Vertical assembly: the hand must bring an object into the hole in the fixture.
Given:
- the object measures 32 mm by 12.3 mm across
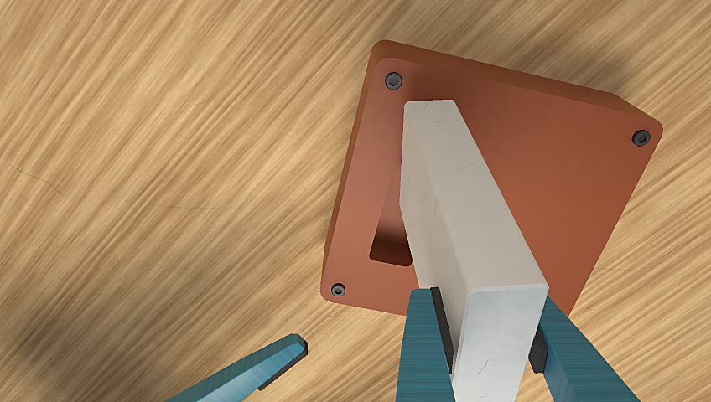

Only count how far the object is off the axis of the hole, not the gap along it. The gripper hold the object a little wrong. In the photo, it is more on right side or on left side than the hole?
Right side
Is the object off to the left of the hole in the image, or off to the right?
It's off to the right.
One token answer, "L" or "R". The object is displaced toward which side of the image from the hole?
R
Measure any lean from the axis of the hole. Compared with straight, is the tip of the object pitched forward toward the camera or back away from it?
The tip is pitched forward toward the camera.
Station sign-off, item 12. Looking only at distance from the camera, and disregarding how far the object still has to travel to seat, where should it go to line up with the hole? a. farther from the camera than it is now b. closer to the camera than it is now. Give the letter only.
a
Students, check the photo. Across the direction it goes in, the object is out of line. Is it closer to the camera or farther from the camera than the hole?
Closer
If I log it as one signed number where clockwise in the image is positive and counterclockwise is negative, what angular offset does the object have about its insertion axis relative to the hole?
-14°
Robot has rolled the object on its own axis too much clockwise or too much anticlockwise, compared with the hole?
anticlockwise
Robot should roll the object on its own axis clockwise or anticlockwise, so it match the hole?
clockwise
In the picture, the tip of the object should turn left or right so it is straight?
right
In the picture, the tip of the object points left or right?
left
